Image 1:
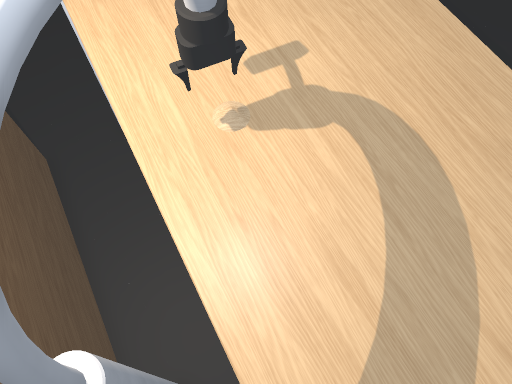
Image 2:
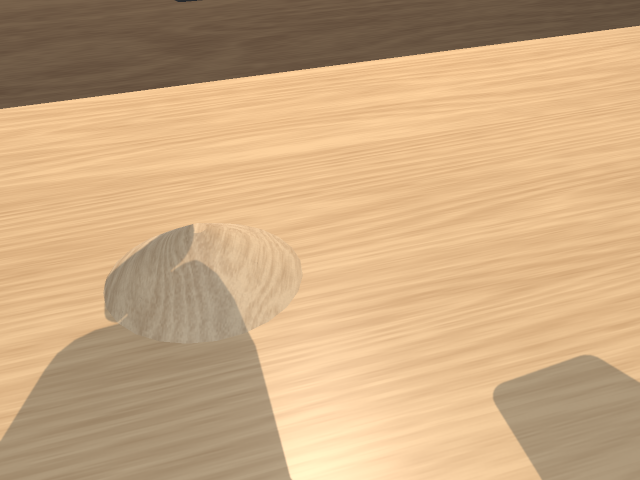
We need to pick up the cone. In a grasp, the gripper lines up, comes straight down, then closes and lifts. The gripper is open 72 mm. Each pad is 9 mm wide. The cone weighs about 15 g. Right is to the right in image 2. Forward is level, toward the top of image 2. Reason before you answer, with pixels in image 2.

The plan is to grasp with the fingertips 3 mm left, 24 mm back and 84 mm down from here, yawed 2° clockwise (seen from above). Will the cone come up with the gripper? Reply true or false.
Open fingertips: [186, 192] and [202, 312]
Their height above the table: 12 mm
Way in: clear.
The fingers overlap it by 8 mm from their tips.
They meet a corner or a slope.
That's too steep for friction to hold.
Answer: false
